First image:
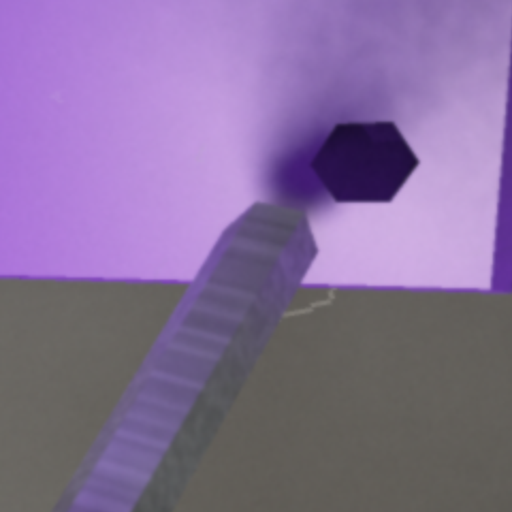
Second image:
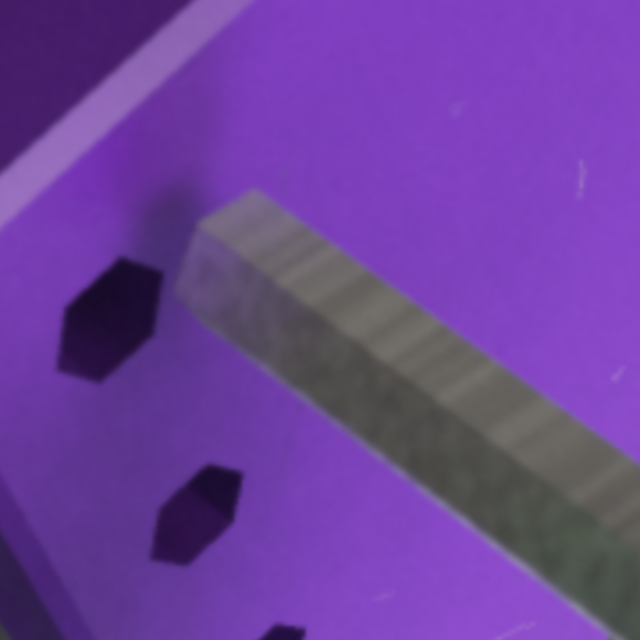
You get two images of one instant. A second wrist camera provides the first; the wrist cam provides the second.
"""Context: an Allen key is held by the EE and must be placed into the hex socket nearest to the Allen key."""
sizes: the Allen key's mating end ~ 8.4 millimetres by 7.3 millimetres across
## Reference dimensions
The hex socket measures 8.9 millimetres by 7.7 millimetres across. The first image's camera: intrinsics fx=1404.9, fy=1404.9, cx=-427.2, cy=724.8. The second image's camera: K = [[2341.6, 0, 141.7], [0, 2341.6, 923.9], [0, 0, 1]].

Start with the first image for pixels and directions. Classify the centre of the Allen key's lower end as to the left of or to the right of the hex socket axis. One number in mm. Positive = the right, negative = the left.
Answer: -3

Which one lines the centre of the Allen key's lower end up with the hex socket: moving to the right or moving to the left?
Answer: Right

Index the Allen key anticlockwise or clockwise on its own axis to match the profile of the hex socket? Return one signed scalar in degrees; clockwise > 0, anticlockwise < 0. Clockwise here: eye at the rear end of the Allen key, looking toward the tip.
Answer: -15

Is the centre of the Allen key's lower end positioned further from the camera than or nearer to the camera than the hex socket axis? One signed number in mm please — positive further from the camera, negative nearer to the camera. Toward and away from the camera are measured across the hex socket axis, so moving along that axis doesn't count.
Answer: 6

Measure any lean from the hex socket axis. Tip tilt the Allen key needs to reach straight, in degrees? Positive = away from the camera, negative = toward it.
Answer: +2°
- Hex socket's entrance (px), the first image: [363, 163]
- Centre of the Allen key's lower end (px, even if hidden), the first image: [272, 237]
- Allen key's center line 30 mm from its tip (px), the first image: [143, 457]
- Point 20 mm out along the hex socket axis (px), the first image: [282, 298]
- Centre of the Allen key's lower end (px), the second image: [223, 253]
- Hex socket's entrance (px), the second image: [110, 321]
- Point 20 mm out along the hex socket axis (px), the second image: [338, 507]
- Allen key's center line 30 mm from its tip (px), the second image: [604, 536]
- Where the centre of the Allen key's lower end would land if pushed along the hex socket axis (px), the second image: [166, 209]
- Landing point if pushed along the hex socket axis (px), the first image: [292, 205]

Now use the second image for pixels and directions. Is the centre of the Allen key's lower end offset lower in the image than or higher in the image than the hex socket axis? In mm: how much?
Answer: Higher, 7 mm
